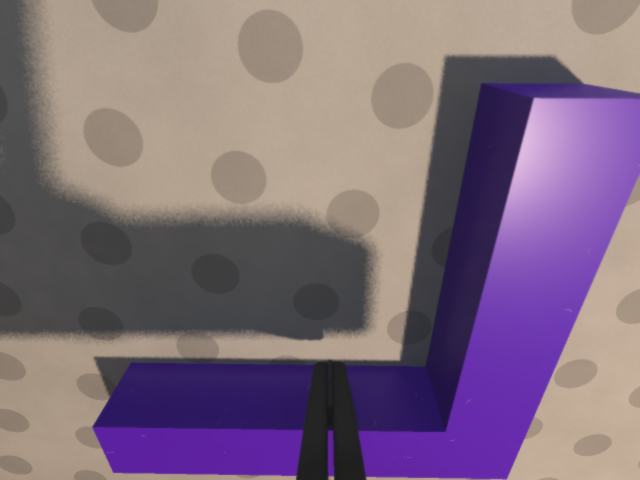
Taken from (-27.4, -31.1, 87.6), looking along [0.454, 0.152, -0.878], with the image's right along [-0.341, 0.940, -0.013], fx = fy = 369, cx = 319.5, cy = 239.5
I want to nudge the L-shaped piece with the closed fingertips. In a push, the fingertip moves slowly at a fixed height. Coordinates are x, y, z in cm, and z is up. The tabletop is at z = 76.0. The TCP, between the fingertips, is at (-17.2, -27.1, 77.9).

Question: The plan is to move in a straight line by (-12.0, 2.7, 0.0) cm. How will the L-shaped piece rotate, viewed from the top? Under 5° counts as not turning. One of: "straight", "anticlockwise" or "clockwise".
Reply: clockwise

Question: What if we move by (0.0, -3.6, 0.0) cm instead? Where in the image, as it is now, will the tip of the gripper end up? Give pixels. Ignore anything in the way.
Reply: (236, 344)

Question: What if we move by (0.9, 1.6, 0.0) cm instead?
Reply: (358, 396)
